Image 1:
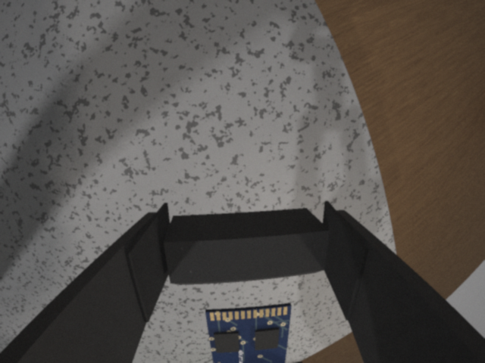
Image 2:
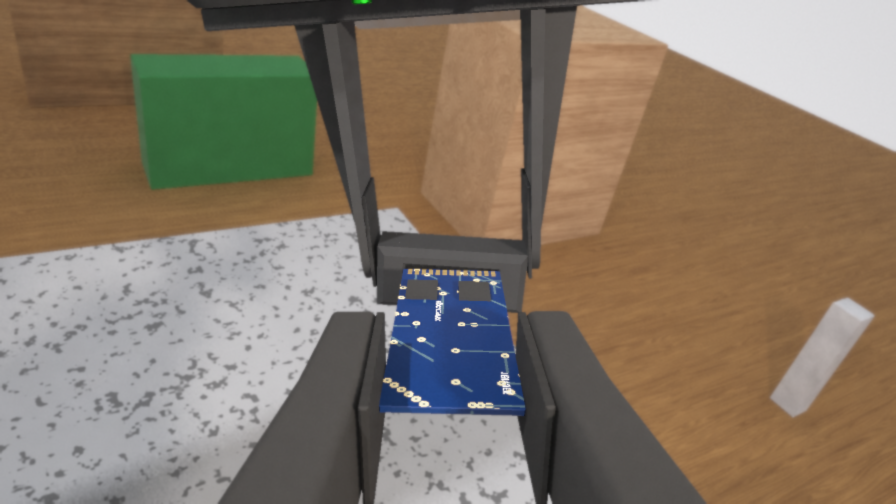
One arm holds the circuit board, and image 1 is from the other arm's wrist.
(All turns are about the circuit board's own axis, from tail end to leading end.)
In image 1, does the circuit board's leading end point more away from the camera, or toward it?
toward
